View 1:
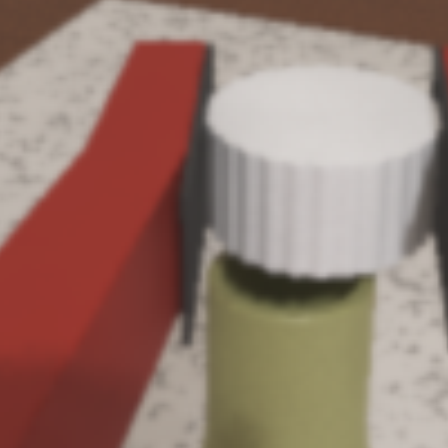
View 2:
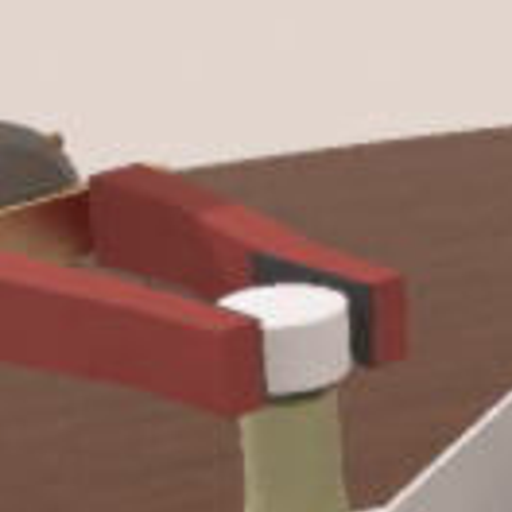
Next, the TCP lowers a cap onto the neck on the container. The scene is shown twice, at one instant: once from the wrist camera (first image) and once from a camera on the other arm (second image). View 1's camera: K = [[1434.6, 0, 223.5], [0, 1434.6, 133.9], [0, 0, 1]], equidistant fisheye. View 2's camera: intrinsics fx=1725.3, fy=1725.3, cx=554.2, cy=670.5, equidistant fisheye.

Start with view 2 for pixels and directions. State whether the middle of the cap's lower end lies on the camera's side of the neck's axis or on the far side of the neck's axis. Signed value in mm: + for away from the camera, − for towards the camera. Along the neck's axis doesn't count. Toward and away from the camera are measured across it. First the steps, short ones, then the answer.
View 2: leading end at (283, 369), neck at (287, 387)
View 1: leading end at (320, 217), neck at (291, 272)
Let g be the gap along the axis, d the offset away from view 2's camera, and s the offset to the right in view 2
s ≈ -0.5 mm
In view 2 it looks 3.5 mm out along the axis: 0.94 g + 0.35 d = 3.5
In view 1 it looks 6.3 mm out along the axis: 0.85 g - 0.42 d + 0.31 s = 6.3
Solving: g = 5.4 mm, d = -4.5 mm
Final answer: -4.5
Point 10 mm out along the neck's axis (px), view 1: (293, 193)
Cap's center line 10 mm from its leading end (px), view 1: (323, 136)
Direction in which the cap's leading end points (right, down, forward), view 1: [0.00, 0.90, 0.44]
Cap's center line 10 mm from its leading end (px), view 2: (280, 320)
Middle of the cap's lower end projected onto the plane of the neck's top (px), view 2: (285, 395)
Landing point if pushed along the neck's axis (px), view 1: (318, 257)
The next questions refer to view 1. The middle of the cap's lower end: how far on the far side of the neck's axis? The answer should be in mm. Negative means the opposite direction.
+3.3
